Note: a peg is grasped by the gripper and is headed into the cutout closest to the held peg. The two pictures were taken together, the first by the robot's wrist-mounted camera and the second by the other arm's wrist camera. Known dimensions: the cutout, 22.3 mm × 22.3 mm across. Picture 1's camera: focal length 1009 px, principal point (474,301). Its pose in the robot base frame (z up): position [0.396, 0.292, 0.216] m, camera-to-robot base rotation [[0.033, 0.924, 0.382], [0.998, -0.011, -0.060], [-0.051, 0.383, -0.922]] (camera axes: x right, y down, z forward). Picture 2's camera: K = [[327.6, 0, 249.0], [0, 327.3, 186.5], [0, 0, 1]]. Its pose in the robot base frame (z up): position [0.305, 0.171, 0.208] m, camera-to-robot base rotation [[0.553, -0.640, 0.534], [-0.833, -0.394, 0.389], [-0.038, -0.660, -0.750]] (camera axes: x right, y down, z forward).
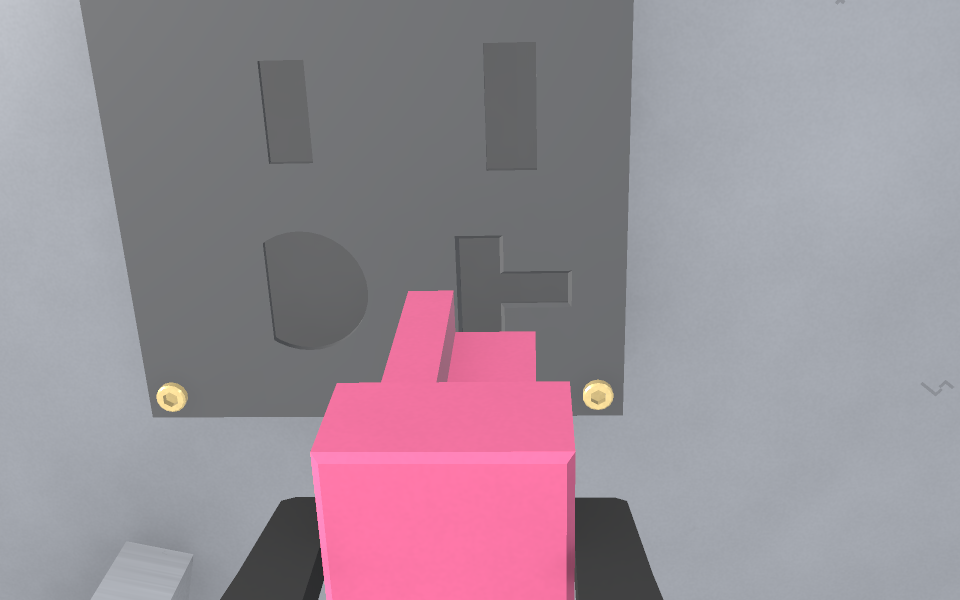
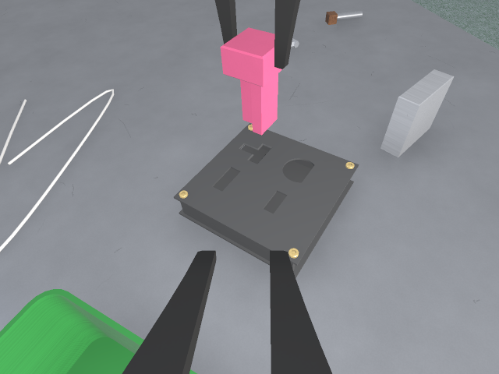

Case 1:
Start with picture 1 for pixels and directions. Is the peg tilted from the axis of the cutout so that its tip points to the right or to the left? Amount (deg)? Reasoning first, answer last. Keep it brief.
Tip at (473,345)
50 mm back along its center line: (454,506)
If it were straight, that would be at (454,506)
The difference has a component of 0.0 px to the right
At about 7.62 px/mm, that's 0.0 / 7.62 = 0.0 mm
Its rear end leans asin(0.0 / 50) = 0° that way
So: 0°
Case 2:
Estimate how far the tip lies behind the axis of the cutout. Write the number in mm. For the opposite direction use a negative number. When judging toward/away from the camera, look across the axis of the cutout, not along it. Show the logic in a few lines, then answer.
Picture 1: tip at (473,345), cutout at (514,289)
Picture 2: tip at (257,123), cutout at (253,150)
Let g be the gap along the axis, d the offset away from picture 1's camera, and s the offset to the right in picture 1
s ≈ -6.8 mm
In picture 1 it looks 10.1 mm out along the axis: 0.37 g + 0.93 d + 0.04 s = 10.1
In picture 2 it looks 20.1 mm out along the axis: 0.74 g + 0.51 d + 0.44 s = 20.1
Solving: g = 32.4 mm, d = -1.7 mm
So: -1.7
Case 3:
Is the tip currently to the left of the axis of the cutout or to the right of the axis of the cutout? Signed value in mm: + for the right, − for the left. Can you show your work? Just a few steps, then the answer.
Tip at (473,345), cutout at (514,289)
Gap along the axis ≈ 32.6 mm
Pushed straight in, it lands at (482,278)
Its miss has a component of 33.0 px to the left
Scale that way ≈ 4.83 px/mm
Offset = 33.0 / 4.83 = 6.8 mm
So: -6.8
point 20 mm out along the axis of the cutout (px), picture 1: (512,329)
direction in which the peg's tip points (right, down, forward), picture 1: [0.05, -0.38, 0.92]
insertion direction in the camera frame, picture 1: [0.05, -0.38, 0.92]
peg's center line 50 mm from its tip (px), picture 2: (255,60)
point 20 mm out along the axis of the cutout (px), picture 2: (252,131)
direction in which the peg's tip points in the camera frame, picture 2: [0.04, 0.66, 0.75]
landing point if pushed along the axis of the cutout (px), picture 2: (257,155)
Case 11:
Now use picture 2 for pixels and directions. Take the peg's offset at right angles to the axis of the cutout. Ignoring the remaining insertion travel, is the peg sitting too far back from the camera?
No.
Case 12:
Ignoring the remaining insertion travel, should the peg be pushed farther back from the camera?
Yes.
